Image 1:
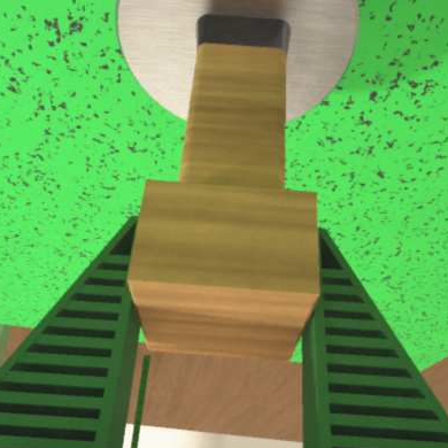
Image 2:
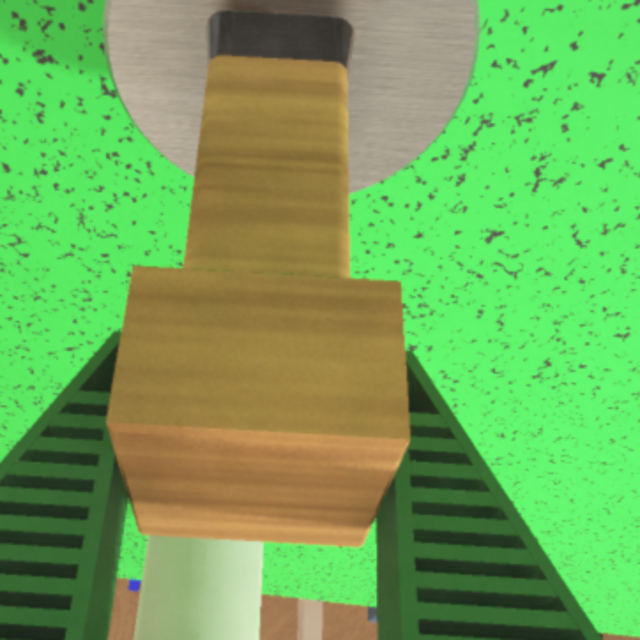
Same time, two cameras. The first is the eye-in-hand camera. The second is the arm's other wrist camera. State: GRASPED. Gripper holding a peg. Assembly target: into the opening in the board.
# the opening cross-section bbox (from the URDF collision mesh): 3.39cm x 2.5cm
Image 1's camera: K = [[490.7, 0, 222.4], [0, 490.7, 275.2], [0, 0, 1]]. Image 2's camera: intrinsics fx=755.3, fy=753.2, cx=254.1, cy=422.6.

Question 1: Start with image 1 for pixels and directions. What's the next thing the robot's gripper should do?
It's lined up and straight, so guide it straight in.

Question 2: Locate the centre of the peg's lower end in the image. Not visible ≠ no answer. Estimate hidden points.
(240, 71)

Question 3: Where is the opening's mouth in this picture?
(242, 48)

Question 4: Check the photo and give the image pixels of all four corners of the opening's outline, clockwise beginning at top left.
(197, 14), (290, 20), (281, 78), (198, 73)

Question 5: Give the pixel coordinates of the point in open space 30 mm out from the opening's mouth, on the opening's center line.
(238, 103)

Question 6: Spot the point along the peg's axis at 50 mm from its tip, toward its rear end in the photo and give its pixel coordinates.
(232, 174)

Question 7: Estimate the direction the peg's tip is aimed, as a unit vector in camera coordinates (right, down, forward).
[0.07, -0.87, 0.48]

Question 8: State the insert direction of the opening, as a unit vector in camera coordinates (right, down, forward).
[0.06, -0.87, 0.49]

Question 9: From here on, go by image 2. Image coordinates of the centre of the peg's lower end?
(275, 99)

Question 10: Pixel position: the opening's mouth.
(278, 64)

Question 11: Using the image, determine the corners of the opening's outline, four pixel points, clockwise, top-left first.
(208, 11), (354, 20), (340, 111), (210, 103)

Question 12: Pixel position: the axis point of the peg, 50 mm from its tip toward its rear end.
(267, 259)

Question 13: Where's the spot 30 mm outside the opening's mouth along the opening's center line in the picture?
(272, 148)

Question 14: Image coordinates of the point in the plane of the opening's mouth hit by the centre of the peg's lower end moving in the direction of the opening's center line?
(278, 64)

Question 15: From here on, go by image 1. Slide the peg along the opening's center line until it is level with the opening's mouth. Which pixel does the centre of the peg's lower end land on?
(242, 48)
